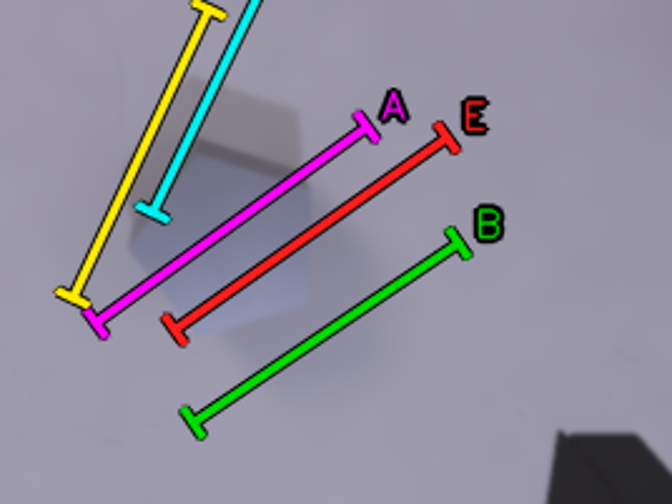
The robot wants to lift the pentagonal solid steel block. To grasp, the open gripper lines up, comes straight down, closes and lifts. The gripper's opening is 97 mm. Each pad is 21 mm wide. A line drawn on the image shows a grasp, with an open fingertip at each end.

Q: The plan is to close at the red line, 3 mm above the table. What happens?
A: It's held firmly, and lifts cleanly.
